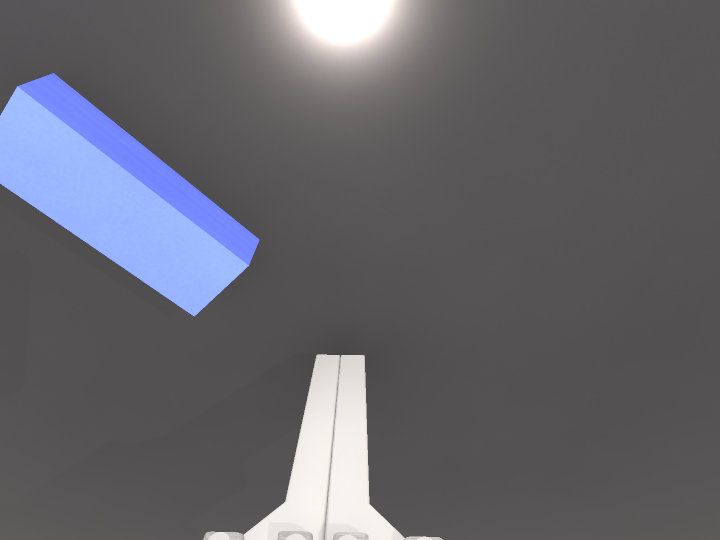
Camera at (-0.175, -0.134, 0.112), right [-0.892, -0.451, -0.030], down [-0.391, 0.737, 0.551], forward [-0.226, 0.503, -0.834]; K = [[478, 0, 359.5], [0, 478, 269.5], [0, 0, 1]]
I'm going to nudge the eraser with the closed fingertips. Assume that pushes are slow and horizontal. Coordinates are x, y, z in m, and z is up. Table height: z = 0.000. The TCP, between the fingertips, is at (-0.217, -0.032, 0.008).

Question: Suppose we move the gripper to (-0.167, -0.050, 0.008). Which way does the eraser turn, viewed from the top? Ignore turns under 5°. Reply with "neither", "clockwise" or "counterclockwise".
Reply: neither

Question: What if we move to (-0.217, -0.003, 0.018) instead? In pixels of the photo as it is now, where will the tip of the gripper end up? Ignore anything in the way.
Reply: (299, 461)
